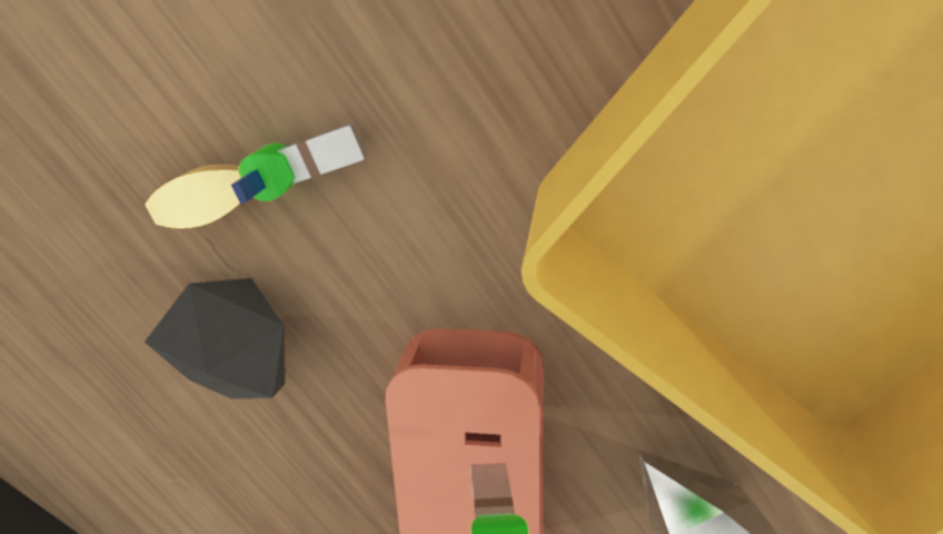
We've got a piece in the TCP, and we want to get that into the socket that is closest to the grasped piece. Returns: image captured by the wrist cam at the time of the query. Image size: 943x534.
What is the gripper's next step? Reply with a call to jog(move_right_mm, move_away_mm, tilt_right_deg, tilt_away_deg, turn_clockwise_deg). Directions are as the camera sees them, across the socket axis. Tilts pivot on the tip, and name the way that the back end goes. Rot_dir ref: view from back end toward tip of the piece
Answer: jog(-2.6, 0.7, -13, 3, -2)
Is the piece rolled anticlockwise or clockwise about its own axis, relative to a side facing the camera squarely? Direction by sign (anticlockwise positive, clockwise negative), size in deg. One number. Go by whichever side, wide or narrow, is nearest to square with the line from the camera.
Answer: -6.9
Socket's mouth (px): (482, 439)
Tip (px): (488, 468)
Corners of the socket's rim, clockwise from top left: (464, 432), (501, 434), (501, 447), (464, 444)
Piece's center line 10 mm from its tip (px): (492, 499)
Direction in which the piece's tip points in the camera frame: [-0.07, -0.40, 0.91]
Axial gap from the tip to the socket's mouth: 10.3 mm
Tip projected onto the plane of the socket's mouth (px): (493, 439)
